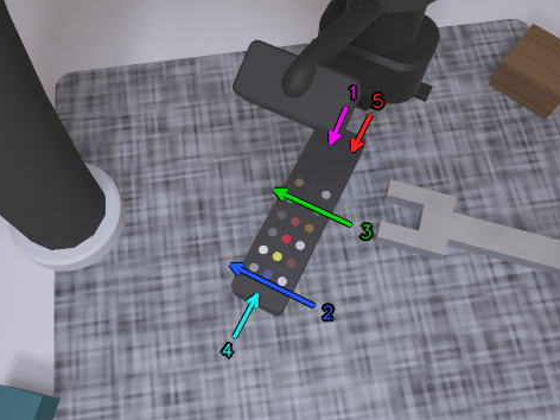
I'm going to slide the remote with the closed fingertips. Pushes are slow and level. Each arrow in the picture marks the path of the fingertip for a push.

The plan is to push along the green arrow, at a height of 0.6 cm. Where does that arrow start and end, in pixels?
From (350, 224) to (275, 190)

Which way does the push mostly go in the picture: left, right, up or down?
left

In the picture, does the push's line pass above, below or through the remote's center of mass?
Above it

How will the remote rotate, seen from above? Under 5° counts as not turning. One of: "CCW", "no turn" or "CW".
CCW
